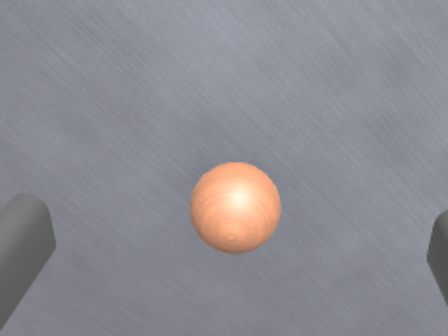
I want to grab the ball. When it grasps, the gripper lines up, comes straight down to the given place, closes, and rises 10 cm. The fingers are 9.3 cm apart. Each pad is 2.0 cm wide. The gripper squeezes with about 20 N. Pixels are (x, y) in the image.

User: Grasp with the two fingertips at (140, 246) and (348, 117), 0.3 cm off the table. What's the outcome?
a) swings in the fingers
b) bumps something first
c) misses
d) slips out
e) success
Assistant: e
